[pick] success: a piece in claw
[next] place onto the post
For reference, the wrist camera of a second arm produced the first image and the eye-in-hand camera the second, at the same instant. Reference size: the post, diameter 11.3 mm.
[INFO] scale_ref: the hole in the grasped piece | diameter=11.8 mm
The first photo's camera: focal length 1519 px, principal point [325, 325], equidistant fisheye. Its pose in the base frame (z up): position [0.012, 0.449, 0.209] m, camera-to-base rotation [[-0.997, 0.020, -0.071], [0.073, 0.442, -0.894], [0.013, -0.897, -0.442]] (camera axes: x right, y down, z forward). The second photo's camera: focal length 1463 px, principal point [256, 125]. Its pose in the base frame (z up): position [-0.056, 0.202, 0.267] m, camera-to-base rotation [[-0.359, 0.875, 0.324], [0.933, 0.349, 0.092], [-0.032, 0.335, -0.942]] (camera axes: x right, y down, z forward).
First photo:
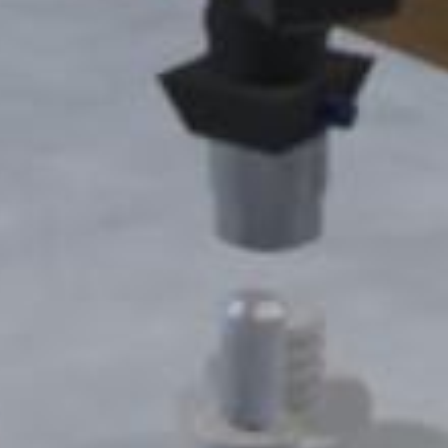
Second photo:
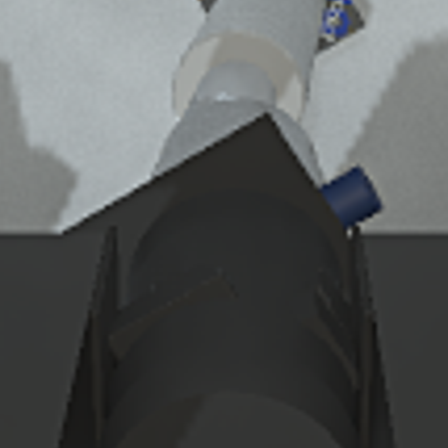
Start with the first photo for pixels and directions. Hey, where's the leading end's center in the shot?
[269, 229]

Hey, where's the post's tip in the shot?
[255, 296]

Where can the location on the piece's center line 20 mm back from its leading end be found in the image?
[268, 116]

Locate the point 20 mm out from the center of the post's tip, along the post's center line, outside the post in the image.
[260, 184]

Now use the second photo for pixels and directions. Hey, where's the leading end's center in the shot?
[238, 172]

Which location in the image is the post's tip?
[220, 143]

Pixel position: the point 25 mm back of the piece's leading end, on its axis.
[235, 270]

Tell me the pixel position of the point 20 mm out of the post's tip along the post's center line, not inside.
[201, 192]

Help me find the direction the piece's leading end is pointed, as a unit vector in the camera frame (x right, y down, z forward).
[0.00, -0.35, 0.94]

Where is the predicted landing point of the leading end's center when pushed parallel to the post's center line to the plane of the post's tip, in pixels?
[248, 141]

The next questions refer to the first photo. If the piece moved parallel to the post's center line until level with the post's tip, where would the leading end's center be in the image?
[265, 303]

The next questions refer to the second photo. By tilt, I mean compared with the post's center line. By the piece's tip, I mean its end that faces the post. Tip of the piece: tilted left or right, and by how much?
Left by 6°

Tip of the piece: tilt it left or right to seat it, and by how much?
Right by 6°

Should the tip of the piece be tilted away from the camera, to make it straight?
Yes

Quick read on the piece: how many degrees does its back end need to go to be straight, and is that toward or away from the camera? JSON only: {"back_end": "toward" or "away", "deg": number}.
{"back_end": "toward", "deg": 4}

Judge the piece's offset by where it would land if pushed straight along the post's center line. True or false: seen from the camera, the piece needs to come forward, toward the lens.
False

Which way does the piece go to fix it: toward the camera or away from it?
Away from the camera, 1.4 mm.

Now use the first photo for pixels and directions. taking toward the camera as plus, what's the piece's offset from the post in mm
+3.1 mm

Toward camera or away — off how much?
3.1 mm toward the camera.

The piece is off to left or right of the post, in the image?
Right

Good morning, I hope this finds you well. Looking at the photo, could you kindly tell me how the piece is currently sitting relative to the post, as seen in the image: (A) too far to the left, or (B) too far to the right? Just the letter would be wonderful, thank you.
B
